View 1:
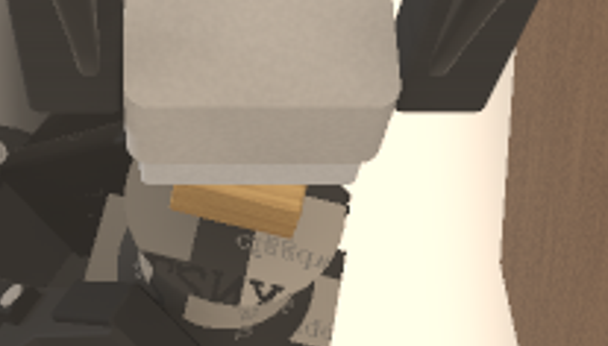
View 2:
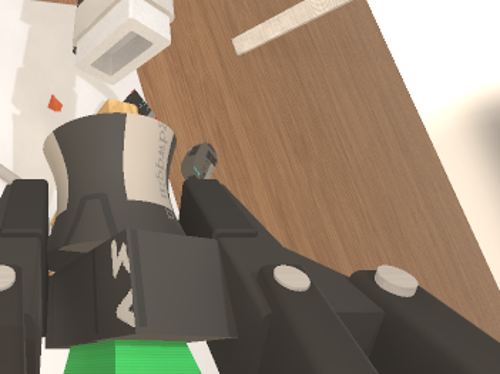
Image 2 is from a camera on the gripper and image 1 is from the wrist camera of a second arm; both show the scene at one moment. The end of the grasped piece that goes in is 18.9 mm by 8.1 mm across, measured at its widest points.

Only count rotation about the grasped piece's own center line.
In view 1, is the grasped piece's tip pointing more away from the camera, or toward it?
toward
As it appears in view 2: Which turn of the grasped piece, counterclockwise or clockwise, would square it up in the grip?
counterclockwise
